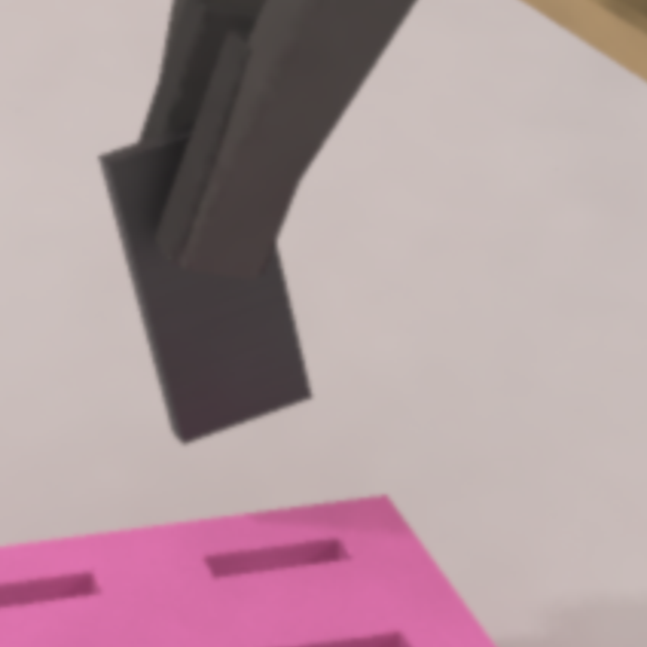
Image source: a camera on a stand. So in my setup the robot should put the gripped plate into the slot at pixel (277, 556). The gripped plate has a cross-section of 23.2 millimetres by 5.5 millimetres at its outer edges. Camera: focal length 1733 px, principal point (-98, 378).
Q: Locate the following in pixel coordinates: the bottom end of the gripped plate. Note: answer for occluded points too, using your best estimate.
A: (242, 416)
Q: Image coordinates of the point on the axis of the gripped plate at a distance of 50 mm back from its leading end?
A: (172, 138)
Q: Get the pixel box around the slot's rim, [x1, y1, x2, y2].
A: [202, 536, 353, 577]
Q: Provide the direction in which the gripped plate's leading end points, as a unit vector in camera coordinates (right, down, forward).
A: [0.29, 0.88, 0.38]
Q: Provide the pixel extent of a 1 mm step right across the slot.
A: 6.3
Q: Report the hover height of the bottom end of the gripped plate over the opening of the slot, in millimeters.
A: 15.2 mm
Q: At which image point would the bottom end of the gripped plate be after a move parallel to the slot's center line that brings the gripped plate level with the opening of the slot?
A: (235, 490)
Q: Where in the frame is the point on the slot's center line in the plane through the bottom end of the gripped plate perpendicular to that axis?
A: (285, 480)
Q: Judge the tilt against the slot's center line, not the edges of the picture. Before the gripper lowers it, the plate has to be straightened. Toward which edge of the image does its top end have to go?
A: Right
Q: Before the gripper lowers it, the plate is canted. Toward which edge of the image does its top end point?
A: Left
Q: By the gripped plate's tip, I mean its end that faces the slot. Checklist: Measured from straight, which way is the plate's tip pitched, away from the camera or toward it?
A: The tip is pitched 5° toward the camera.
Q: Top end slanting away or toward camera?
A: away
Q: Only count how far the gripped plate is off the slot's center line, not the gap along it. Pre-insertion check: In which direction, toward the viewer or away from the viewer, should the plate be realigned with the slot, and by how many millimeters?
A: Toward the viewer, 17.4 mm
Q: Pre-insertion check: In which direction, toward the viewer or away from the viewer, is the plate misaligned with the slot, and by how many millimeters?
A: Away from the viewer, 17.4 mm
